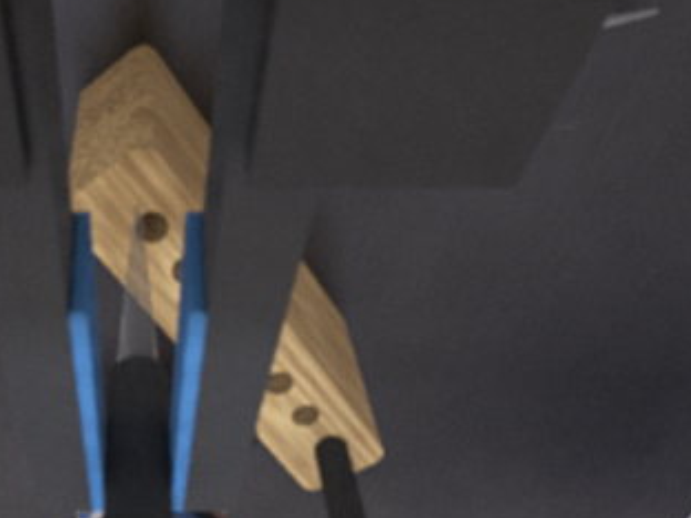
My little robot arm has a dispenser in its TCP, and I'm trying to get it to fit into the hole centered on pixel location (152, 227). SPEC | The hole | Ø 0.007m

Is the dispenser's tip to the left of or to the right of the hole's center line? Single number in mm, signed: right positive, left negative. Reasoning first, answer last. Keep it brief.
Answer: Leading end at (137, 206), hole at (152, 227)
Gap along the axis ≈ 16.2 mm
Pushed straight in, it lands at (137, 167)
Its miss has a component of 14.0 px left
Scale that way ≈ 5.03 px/mm
Offset = 14.0 / 5.03 = 2.8 mm
Final answer: -2.8
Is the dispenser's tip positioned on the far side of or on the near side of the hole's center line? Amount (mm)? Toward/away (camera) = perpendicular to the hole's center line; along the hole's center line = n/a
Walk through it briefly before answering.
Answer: Leading end at (137, 206), hole at (152, 227)
Gap along the axis ≈ 16.2 mm
Pushed straight in, it lands at (137, 167)
Its miss has a component of 60.6 px to the near side
Scale that way ≈ 4.78 px/mm
Offset = 60.6 / 4.78 = 12.7 mm
Final answer: Near side, 12.7 mm
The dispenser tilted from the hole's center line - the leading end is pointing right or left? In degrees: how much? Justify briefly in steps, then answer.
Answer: Leading end at (137, 206)
50 mm back along its center line: (137, 385)
If it were straight, that would be at (136, 378)
The difference has a component of 1.5 px right
At about 7.22 px/mm, that's 1.5 / 7.22 = 0.2 mm
Its back end leans asin(0.2 / 50) = 0° that way
Final answer: 0 degrees
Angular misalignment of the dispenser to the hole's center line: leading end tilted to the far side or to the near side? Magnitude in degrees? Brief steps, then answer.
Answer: Leading end at (137, 206)
50 mm back along its center line: (137, 385)
If it were straight, that would be at (136, 378)
The difference has a component of 7.4 px to the far side
At about 5.73 px/mm, that's 7.4 / 5.73 = 1.3 mm
Its back end leans asin(1.3 / 50) = 1° that way, so its leading end points to the near side
Final answer: Near side, 1 degree
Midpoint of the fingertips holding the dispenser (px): (137, 471)
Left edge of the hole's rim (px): (135, 227)
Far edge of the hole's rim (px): (152, 243)
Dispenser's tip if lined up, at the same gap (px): (152, 269)
